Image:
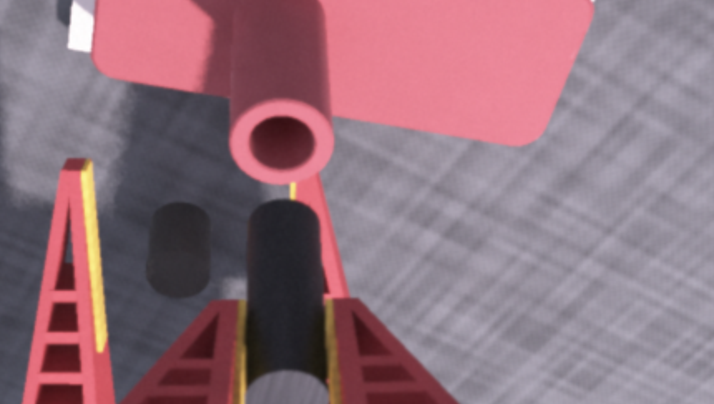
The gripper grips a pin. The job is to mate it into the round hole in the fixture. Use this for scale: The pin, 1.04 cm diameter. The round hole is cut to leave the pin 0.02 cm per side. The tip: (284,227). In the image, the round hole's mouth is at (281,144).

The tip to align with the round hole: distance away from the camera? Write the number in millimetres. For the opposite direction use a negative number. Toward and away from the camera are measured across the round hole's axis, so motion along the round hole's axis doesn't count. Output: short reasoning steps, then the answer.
Tip at (284,227), round hole at (281,144)
Gap along the axis ≈ 30.0 mm
Pushed straight in, it lands at (282,102)
Its miss has a component of 41.3 px towards the camera
Scale that way ≈ 5.2 px/mm
Offset = 41.3 / 5.2 = 7.9 mm
So: 7.9

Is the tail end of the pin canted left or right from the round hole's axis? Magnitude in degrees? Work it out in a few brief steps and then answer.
Tip at (284,227)
30 mm back along its center line: (286,383)
If it were straight, that would be at (286,383)
The difference has a component of 0.0 px right
At about 8.01 px/mm, that's 0.0 / 8.01 = 0.0 mm
Its tail end leans asin(0.0 / 30) = 0° that way
So: 0°
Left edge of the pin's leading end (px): (247,227)
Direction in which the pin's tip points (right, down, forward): [-0.03, -0.73, 0.68]
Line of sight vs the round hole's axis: 37°
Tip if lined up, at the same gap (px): (283,269)
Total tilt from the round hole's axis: 0°
